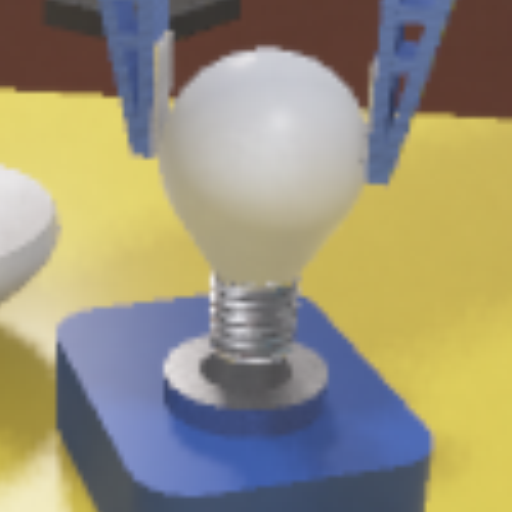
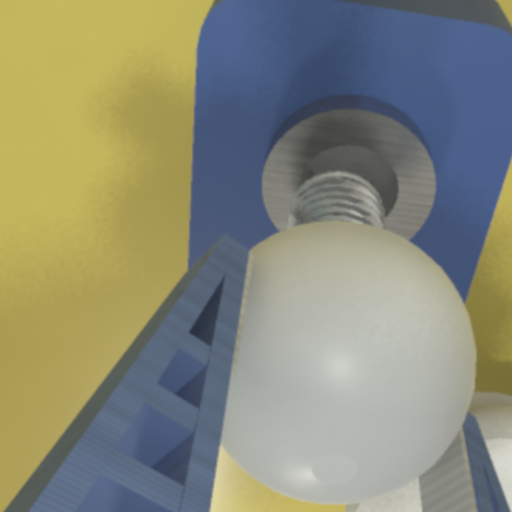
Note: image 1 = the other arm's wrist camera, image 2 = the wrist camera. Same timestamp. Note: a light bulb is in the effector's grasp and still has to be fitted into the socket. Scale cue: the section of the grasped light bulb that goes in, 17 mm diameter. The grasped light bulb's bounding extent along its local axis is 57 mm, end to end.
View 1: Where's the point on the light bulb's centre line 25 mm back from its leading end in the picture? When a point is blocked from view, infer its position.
(258, 226)
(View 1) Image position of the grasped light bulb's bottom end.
(251, 345)
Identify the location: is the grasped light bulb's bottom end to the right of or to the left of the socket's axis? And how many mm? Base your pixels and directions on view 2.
2 mm left
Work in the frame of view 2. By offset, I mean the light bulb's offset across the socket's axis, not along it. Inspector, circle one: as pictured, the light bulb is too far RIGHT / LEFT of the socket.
Left
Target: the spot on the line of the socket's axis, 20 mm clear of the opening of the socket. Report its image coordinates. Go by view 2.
(349, 253)
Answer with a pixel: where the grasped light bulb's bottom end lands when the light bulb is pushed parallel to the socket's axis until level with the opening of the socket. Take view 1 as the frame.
(250, 362)
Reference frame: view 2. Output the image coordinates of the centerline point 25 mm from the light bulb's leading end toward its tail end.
(336, 296)
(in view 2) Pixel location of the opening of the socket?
(348, 190)
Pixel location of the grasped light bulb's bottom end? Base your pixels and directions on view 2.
(337, 210)
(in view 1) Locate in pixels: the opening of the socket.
(245, 369)
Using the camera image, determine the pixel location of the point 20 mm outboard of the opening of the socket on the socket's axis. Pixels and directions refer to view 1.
(251, 275)
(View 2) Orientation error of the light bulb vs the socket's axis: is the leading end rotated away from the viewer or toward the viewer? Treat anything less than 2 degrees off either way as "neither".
neither
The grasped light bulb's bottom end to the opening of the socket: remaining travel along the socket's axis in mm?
4 mm
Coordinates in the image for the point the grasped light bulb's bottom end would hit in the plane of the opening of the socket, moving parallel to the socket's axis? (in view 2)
(337, 199)
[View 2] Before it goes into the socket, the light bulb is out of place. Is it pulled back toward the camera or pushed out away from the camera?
Pushed out
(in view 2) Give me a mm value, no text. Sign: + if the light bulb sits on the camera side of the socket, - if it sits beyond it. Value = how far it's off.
-2
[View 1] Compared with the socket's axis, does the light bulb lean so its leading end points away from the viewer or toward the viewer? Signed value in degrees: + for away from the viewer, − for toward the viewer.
0
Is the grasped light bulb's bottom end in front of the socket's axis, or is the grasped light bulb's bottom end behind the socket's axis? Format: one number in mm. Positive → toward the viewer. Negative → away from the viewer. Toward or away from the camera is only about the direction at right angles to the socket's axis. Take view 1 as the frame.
-3
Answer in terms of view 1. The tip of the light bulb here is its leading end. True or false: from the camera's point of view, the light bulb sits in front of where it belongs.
False
